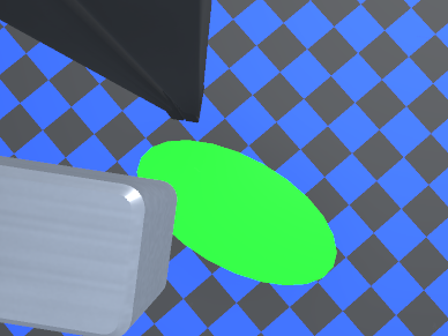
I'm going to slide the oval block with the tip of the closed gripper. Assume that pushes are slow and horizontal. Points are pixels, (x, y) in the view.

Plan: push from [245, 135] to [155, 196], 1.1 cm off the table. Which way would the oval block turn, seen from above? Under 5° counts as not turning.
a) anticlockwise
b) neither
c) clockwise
a

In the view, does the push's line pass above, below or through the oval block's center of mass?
Above it

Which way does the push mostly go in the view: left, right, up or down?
left
